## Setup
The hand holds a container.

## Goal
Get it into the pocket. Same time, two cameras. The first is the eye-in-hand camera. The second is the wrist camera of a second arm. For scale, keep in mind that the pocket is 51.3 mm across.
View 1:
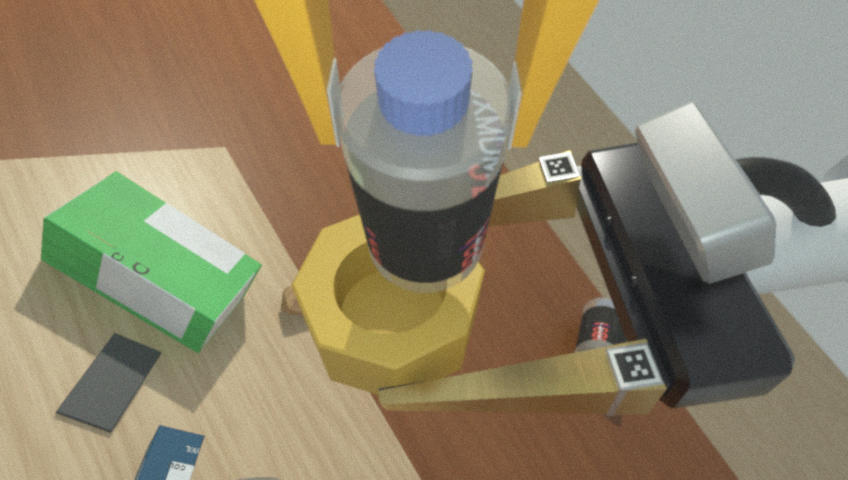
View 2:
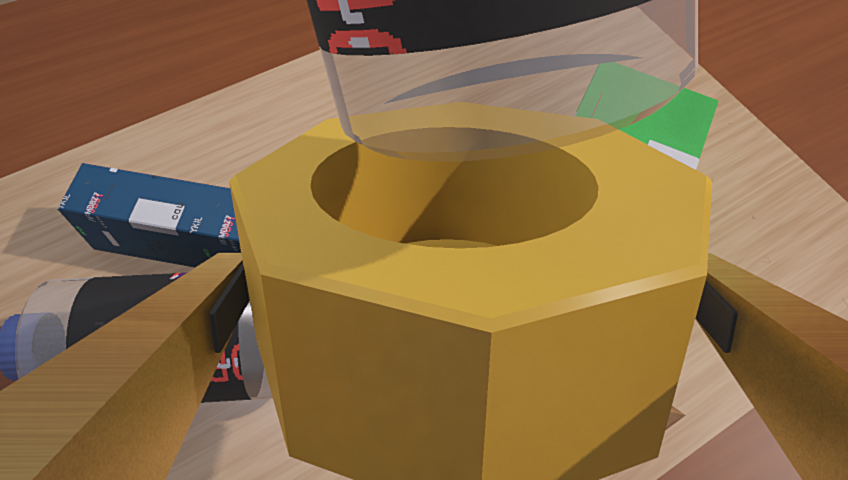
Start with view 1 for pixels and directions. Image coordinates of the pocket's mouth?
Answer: [390, 281]
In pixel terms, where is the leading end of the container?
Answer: [425, 240]
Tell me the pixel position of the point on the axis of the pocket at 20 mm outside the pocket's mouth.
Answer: [388, 256]
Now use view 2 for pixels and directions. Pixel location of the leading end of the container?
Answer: [511, 98]
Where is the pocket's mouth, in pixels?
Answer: [453, 175]
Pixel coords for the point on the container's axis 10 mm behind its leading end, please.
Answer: [501, 27]
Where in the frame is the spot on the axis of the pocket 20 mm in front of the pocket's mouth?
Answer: [456, 65]
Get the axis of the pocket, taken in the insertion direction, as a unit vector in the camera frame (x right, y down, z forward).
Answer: [0.00, 0.87, 0.50]
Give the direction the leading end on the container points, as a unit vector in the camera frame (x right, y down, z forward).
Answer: [0.20, 0.87, 0.46]
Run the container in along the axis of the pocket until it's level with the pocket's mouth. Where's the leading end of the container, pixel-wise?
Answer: [503, 218]
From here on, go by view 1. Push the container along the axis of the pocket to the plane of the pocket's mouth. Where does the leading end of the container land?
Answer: [425, 265]
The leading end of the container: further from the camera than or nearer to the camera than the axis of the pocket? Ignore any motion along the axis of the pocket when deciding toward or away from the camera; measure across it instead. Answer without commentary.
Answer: further
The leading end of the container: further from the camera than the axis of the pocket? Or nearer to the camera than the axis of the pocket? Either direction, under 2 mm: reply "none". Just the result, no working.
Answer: further
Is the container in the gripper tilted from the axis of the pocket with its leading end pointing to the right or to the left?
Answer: right
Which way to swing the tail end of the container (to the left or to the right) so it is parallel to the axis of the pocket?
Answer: right
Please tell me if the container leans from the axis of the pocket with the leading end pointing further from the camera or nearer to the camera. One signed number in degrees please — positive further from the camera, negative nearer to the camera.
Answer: 11
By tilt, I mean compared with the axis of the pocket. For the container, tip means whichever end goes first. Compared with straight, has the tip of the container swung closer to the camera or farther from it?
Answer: farther
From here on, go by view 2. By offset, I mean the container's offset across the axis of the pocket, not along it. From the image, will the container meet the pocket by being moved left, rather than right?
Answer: Yes
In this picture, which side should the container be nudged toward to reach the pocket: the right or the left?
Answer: It should be nudged toward the left.
